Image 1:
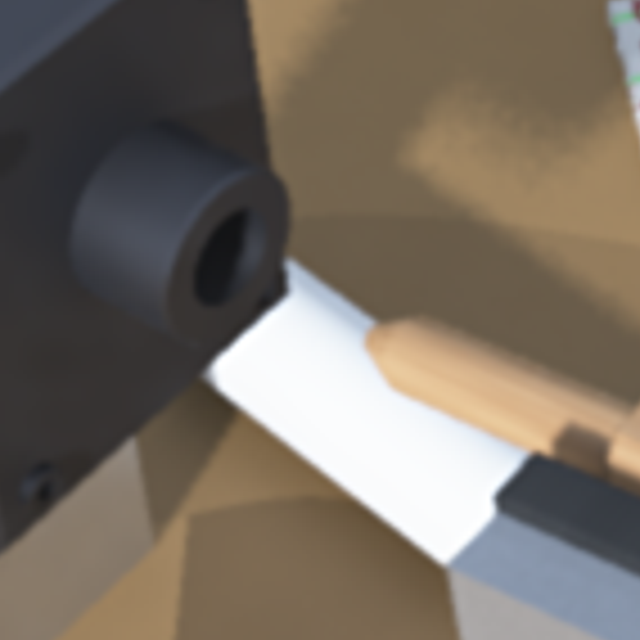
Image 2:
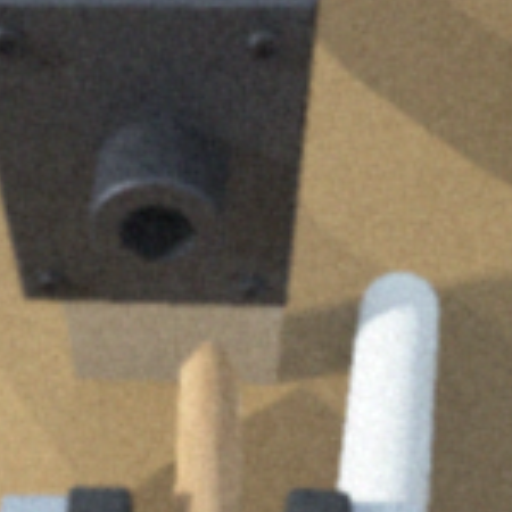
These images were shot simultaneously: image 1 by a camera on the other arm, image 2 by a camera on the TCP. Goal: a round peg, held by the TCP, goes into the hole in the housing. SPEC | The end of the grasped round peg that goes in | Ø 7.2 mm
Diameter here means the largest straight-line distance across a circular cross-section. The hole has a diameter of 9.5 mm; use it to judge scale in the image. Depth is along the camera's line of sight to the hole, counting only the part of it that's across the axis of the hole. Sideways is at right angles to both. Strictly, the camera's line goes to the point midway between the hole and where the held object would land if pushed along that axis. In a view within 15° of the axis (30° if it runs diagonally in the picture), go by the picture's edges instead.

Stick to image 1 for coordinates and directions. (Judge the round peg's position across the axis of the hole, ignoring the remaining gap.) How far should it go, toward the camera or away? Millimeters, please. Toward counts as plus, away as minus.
+13 mm

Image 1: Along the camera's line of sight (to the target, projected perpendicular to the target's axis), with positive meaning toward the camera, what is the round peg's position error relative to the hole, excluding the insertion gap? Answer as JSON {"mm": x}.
{"mm": -13}

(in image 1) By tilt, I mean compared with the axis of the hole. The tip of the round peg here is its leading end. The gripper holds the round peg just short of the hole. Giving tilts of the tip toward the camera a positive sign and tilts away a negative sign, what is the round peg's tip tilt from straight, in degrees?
-3°

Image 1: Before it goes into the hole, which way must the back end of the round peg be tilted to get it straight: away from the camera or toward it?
The back end must be tilted 3° away from the camera.

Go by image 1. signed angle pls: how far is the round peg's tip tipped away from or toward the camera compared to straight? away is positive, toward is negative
+3°

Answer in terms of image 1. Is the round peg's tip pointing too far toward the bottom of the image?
Yes
